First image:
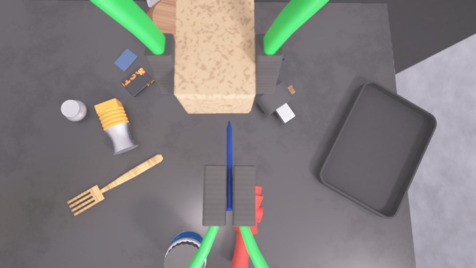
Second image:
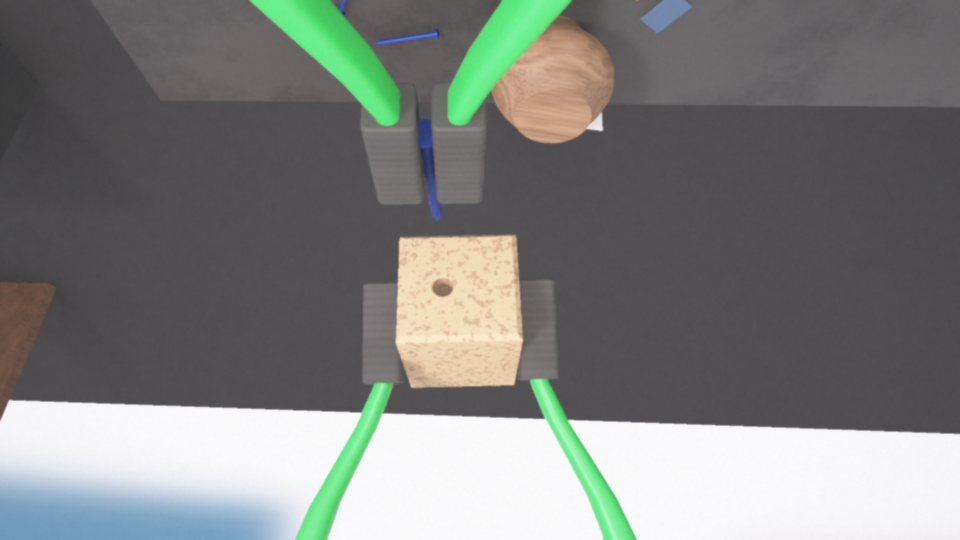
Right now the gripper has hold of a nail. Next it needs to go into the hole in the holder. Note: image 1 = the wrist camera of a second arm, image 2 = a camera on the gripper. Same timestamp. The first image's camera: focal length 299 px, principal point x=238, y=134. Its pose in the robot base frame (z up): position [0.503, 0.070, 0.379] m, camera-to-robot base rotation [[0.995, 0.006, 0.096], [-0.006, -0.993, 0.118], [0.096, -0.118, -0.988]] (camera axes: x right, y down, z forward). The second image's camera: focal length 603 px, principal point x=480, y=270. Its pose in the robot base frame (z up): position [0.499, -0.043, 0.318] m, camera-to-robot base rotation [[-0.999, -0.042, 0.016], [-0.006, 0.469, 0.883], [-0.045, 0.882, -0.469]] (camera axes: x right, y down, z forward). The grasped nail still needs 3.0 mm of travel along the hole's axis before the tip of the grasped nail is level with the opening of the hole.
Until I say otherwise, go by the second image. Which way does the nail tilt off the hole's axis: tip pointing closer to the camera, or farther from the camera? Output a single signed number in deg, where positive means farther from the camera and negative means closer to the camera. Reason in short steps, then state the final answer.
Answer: Tip at x=437, y=220
30 mm back along its center line: x=429, y=165
If it were straight, that would be at x=429, y=150
The difference has a component of 14.3 px closer to the camera
At about 3.62 px/mm, that's 14.3 / 3.62 = 4.0 mm
Its tail end leans asin(4.0 / 30) = 8° that way, so its tip points farther from the camera
Answer: 8
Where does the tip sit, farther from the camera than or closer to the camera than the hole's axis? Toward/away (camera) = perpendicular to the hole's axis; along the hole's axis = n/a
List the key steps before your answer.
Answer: The second image: tip at x=437, y=220, hole at x=442, y=286
The first image: tip at x=229, y=120, hole at x=226, y=106
Let g be the gap along the axis, d the offset away from the second image's camera, and s the offset to the right in the second image
s ≈ 0.6 mm
In the second image it looks 17.9 mm out along the axis: 0.43 g + 0.9 d = 17.9
In the first image it looks 7.1 mm out along the axis: 0.97 g + 0.23 d + 0.03 s = 7.1
Solving: g = 2.9 mm, d = 18.5 mm
Answer: Farther
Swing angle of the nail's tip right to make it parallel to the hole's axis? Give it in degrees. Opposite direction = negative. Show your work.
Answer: Tip at x=437, y=220
30 mm back along its center line: x=429, y=165
If it were straight, that would be at x=429, y=150
The difference has a component of 2.0 px left
At about 4.48 px/mm, that's 2.0 / 4.48 = 0.4 mm
Its tail end leans asin(0.4 / 30) = 1° that way, so its tip points right
Answer: -1
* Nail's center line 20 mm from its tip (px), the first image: x=229, y=160
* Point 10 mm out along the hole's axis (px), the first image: x=226, y=128
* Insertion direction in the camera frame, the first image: [-0.01, -0.99, 0.14]
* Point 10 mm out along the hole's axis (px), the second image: x=440, y=268
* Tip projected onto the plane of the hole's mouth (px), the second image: x=438, y=225
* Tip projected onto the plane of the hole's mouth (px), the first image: x=229, y=114
